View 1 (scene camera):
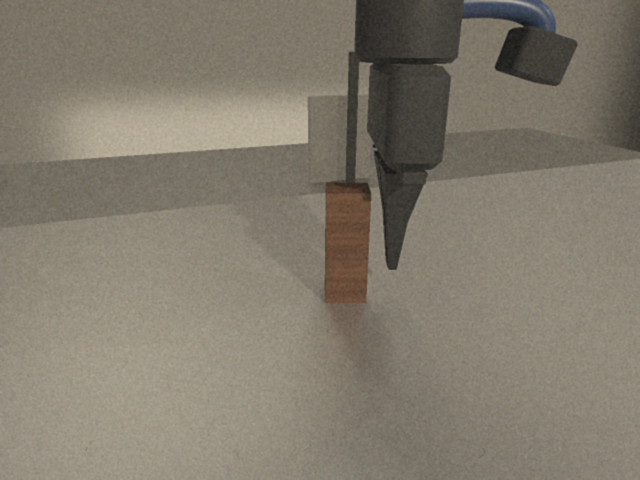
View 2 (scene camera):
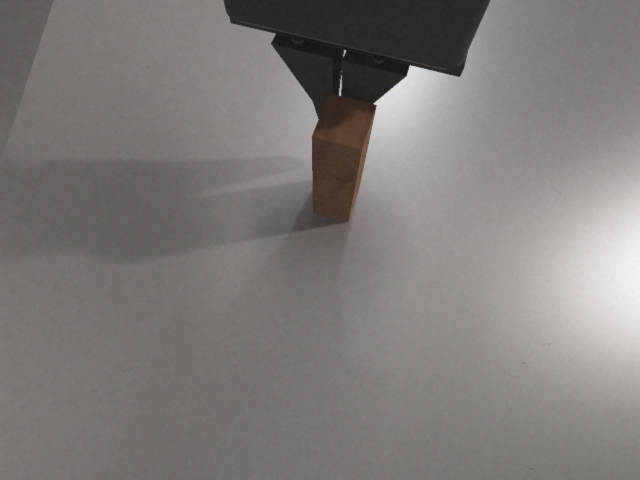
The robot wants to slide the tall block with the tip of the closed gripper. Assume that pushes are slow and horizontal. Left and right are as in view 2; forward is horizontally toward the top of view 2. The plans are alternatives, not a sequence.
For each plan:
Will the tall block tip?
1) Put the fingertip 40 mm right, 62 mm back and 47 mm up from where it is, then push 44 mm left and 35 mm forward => Yes.
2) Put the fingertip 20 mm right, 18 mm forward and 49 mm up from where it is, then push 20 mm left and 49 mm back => Yes.
